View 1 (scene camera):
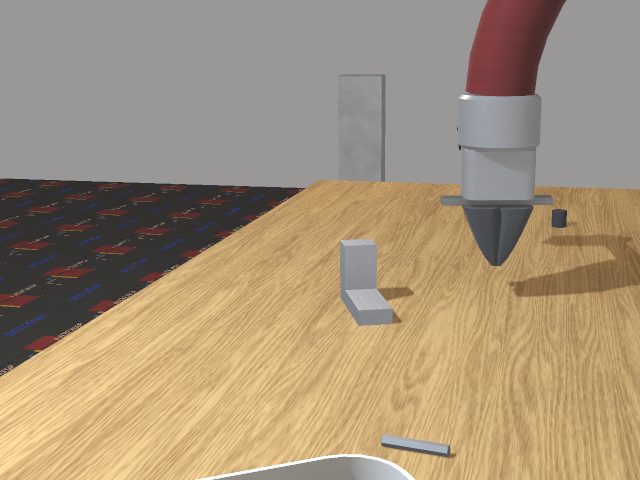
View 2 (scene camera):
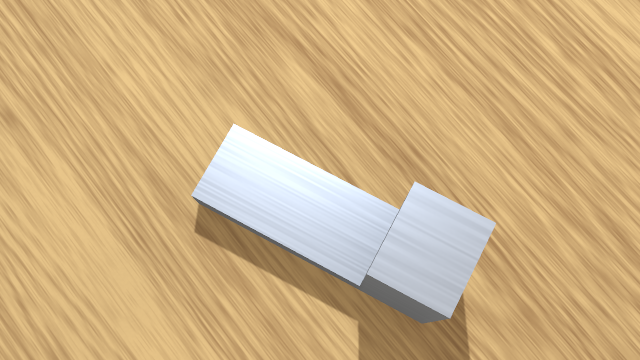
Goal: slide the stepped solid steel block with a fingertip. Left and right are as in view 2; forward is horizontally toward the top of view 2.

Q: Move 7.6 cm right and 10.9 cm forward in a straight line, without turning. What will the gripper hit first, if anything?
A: The stepped solid steel block
